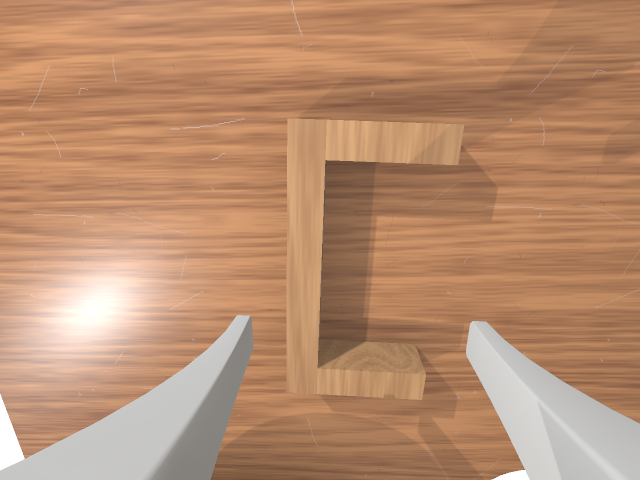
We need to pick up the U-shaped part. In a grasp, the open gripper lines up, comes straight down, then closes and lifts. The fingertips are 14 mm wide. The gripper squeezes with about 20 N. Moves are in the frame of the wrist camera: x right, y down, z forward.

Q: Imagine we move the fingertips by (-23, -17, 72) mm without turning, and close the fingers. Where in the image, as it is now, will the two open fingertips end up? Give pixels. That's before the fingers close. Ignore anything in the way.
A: (236, 267) and (372, 270)

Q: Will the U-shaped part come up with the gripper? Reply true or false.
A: true

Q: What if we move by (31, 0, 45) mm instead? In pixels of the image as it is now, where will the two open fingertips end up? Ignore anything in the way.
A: (334, 307) and (493, 311)

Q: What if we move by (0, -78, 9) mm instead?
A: (257, 125) and (457, 126)
